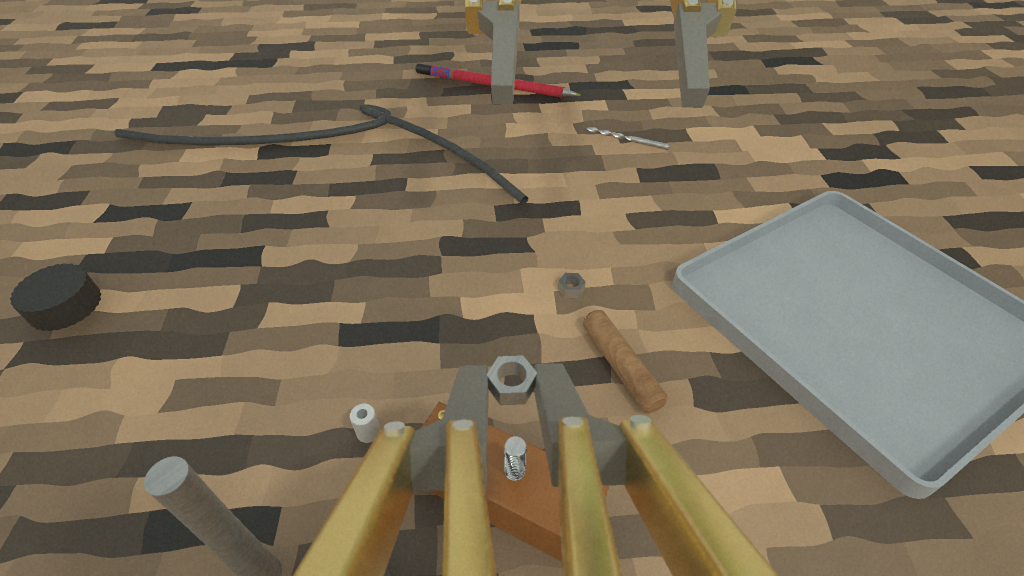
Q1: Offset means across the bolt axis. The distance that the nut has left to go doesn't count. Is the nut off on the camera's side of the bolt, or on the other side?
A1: the camera's side
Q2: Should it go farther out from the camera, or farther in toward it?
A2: Farther out from the camera, 2 mm.
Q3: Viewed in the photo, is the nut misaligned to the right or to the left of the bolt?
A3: Left
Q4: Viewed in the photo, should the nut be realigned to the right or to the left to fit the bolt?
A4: Right
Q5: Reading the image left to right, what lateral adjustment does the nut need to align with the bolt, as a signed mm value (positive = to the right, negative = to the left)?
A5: +2 mm
